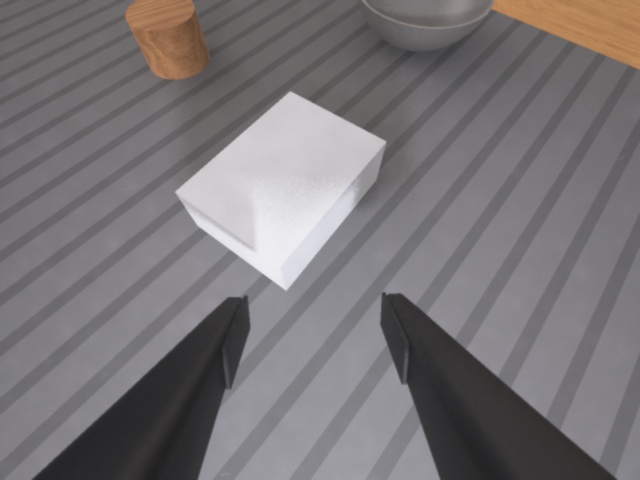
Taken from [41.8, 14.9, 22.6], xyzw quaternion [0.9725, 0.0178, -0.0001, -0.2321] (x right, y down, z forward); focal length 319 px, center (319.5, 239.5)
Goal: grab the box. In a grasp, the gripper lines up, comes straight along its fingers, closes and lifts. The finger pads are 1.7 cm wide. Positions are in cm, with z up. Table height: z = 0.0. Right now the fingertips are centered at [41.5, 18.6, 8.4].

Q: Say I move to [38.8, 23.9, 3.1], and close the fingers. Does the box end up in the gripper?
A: No.
